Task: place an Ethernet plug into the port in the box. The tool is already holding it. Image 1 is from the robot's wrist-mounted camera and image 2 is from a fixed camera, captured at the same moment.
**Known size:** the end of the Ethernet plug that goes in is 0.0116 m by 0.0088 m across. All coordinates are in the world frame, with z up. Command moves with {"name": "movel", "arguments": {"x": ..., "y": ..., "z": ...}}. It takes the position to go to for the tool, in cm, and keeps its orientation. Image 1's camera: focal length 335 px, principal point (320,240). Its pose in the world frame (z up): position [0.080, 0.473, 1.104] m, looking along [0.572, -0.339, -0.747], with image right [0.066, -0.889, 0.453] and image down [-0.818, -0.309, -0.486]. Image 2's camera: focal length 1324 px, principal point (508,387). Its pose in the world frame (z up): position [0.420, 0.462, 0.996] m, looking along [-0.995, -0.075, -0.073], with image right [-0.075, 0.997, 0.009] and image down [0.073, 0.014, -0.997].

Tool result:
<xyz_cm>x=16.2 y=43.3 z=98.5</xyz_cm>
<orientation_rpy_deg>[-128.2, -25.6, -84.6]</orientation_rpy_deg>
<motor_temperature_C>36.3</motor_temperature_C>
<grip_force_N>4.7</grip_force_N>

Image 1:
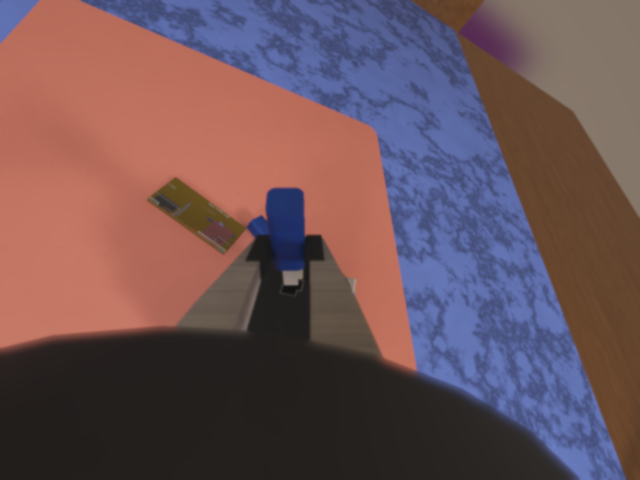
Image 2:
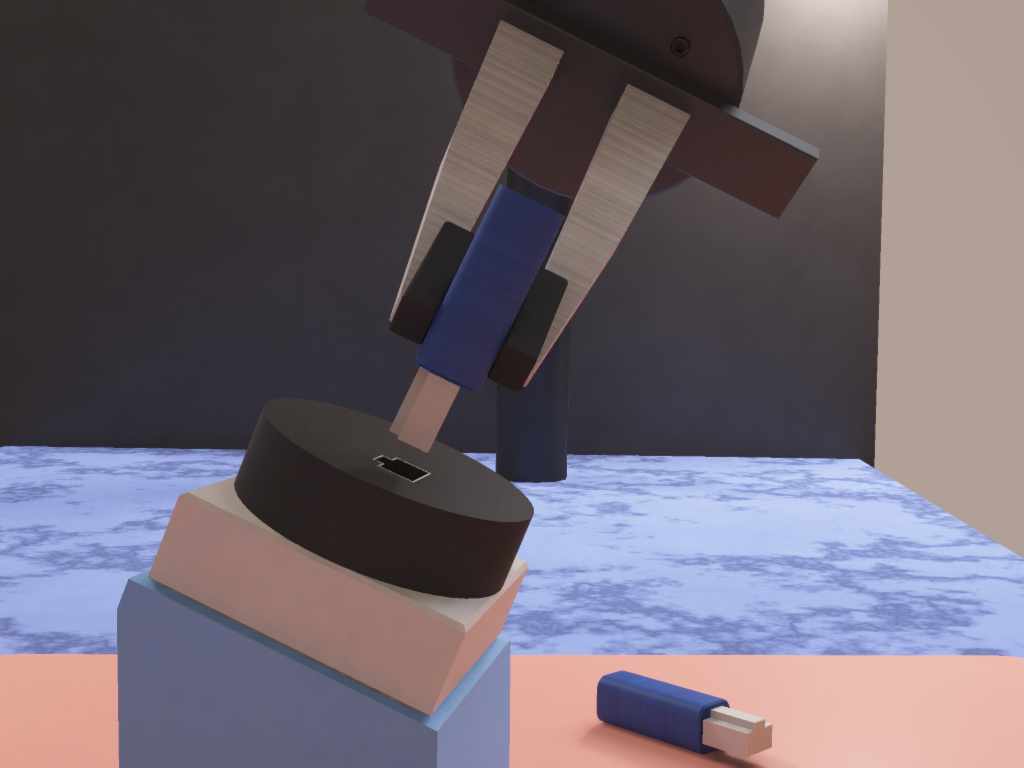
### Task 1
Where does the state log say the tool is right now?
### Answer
x=16.2 y=43.3 z=98.5
